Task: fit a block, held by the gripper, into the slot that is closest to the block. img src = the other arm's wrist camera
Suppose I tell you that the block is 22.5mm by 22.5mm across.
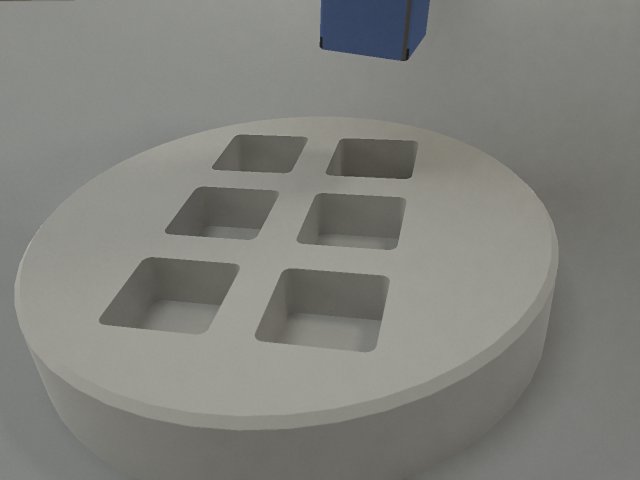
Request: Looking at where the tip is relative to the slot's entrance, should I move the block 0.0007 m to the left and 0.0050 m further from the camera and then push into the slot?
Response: No. Swing the block's rear end 5° to the left, pivoting on its tip. Roll it 7° anticlockwise, as seen from its rear end. Then make that move, and slide it straight in.
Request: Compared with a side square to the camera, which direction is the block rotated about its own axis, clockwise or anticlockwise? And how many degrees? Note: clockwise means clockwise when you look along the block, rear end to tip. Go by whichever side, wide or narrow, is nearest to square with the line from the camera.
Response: 14° clockwise
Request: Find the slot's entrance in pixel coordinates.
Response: [373, 157]
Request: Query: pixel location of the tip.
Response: [374, 41]
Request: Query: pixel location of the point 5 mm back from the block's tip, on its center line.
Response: [375, 22]
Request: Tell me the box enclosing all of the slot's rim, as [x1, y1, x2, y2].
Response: [324, 138, 419, 179]
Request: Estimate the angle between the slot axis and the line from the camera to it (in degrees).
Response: 63
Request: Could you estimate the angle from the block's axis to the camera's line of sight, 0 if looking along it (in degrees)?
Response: 72
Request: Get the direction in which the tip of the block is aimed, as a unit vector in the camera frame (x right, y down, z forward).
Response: [-0.03, 0.82, 0.57]
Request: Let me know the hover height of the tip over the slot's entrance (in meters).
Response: 0.0354
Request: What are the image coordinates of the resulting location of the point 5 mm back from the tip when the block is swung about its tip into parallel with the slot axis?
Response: [373, 22]
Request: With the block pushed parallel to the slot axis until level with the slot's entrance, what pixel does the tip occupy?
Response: [376, 165]
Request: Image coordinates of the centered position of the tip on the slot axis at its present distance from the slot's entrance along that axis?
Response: [371, 36]
